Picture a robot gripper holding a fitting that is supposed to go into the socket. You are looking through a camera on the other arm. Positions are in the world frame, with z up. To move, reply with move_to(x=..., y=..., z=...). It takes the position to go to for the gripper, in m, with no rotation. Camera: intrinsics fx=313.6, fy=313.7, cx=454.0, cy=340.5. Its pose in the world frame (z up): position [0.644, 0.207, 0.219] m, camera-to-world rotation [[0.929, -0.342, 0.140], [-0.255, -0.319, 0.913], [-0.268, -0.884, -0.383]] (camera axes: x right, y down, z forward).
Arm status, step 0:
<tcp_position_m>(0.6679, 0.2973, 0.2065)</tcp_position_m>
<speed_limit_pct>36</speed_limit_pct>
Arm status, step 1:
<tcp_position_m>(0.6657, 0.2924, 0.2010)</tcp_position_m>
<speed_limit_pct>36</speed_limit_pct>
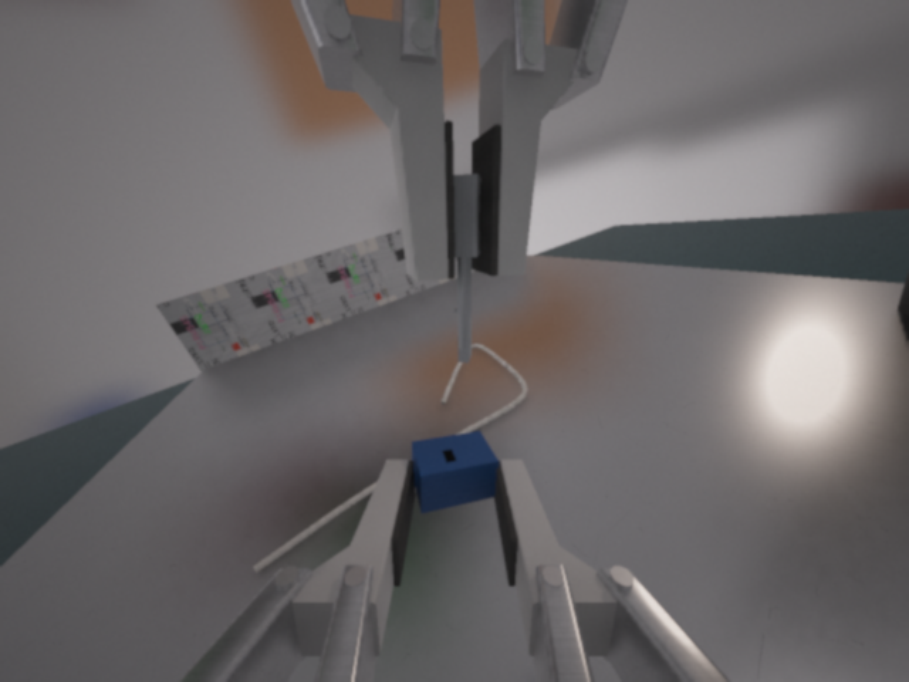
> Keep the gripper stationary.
move_to(x=0.6657, y=0.2924, z=0.2010)
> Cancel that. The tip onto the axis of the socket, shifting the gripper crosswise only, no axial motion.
move_to(x=0.6623, y=0.2953, z=0.2021)
